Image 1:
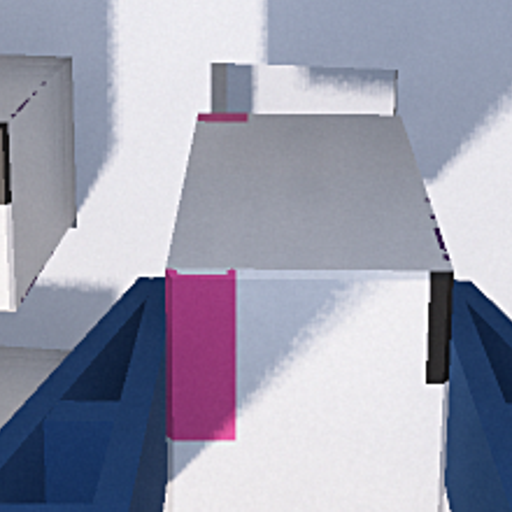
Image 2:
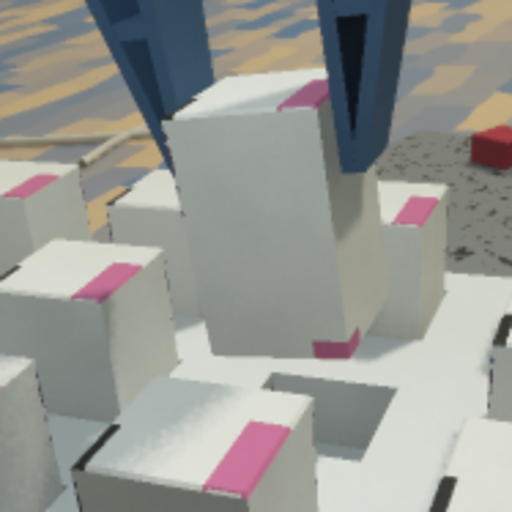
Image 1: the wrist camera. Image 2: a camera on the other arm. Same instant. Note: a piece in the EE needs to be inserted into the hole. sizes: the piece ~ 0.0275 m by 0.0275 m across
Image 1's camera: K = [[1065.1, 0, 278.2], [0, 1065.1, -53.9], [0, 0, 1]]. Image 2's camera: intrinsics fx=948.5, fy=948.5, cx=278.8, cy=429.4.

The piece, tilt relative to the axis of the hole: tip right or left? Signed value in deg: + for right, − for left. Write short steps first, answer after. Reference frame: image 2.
Tip at (303,326)
30 mm back along its center line: (279,175)
If it were straight, that would be at (295,175)
The difference has a component of 16.0 px left
At about 5.59 px/mm, that's 16.0 / 5.59 = 2.9 mm
Its tail end leans asin(2.9 / 30) = 6° that way, so its tip points right
Final answer: +6
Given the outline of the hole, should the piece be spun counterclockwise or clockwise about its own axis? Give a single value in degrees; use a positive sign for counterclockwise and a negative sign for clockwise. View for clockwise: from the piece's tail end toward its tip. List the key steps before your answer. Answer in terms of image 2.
Across its tip, its midline runs from (242,325) to (367,327)
Matched to the hole, that would run from (242,325) to (367,327)
So it's rolled about 0°
Final answer: 0
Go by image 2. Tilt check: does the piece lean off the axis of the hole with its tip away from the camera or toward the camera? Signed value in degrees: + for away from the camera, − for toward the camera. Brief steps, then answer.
If it were straight, the piece would be seen about 64° from end-on
It's seen about 65° from end-on
Its tail end leans 65 - 64 = 1° away from the camera, so its tip points toward the camera
Final answer: -1
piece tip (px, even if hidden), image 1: (297,206)
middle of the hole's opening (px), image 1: (302,154)
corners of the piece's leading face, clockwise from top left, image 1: (203,115), (394,117), (389,294), (203,293)
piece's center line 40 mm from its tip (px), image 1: (306,373)
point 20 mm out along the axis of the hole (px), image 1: (291,209)
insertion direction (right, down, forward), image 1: [0.09, -0.19, 0.98]
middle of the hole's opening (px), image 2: (312,413)
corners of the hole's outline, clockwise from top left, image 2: (272,371), (398,387), (360,462), (221,440)
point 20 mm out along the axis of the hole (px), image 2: (308,326)
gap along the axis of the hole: 20.1 mm
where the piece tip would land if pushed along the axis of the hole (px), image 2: (308,414)
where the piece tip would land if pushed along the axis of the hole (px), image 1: (307,151)
